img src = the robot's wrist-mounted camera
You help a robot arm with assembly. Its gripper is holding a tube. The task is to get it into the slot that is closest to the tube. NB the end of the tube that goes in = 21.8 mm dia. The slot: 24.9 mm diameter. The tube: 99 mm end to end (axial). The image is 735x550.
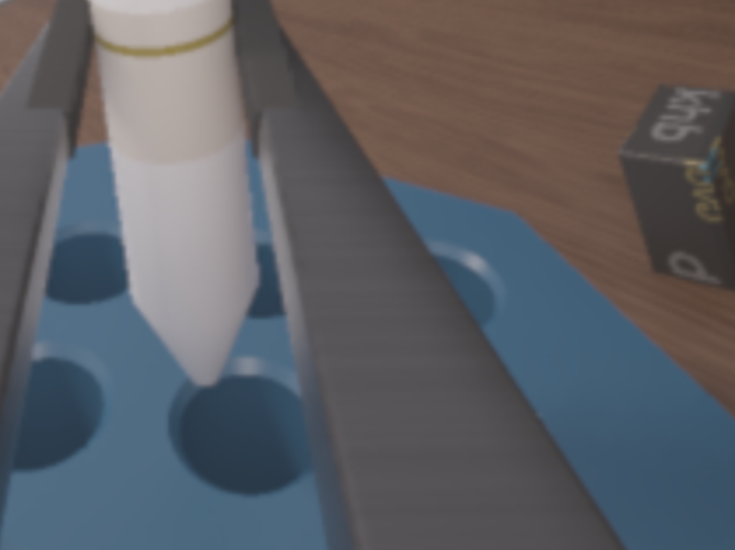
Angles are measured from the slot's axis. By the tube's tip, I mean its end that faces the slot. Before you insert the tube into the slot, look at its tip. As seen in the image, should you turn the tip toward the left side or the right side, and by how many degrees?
The left side, 4 degrees
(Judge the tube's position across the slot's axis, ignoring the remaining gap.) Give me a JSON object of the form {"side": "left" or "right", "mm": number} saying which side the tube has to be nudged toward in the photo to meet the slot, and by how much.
{"side": "right", "mm": 7.3}
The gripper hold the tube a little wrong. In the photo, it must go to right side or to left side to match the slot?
Right side
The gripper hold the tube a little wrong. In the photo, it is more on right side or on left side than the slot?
Left side
